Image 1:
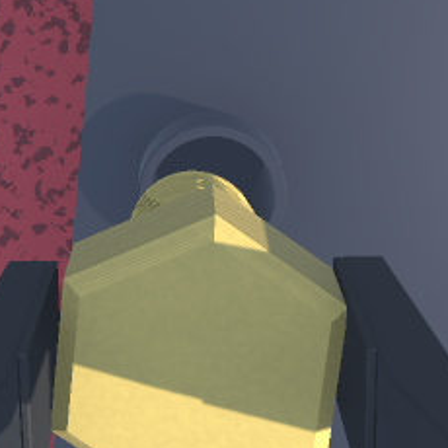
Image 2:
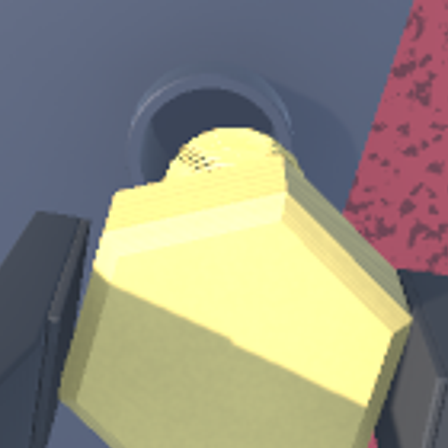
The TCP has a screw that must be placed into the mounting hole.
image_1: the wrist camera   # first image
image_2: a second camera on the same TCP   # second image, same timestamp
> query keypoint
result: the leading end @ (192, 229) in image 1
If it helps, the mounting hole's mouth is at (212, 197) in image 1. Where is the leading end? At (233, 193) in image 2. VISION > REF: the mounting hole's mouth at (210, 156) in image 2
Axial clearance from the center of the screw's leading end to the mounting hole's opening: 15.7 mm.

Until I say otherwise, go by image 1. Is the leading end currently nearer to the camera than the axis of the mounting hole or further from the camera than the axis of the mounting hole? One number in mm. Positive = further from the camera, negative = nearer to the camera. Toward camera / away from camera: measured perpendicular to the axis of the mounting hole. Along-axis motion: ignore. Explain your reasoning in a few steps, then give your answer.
Image 1: leading end at (192, 229), mounting hole at (212, 197)
Image 2: leading end at (233, 193), mounting hole at (210, 156)
Let g be the gap along the axis, d the offset away from image 1's camera, and s the offset to the right in image 1
s ≈ -3.5 mm
In image 1 it looks 4.7 mm out along the axis: 0.3 g + 0.95 d + 0.03 s = 4.7
In image 2 it looks 4.8 mm out along the axis: 0.29 g - 0.95 d - 0.06 s = 4.8
Solving: g = 15.9 mm, d = 0.0 mm
Final answer: 0.0
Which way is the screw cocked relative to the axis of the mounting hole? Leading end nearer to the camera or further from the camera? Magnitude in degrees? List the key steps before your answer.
If it were straight, the screw would be seen about 19° from end-on
It's seen about 19° from end-on
Its back end leans 19 - 19 = 0°
Final answer: 0°
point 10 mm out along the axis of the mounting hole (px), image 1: (214, 216)
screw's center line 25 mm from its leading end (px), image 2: (233, 265)
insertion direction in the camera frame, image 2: [0.02, -0.21, 0.98]
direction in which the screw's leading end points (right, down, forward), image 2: [0.02, -0.23, 0.97]
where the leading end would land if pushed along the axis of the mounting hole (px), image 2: (233, 159)
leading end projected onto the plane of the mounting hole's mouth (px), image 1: (191, 198)
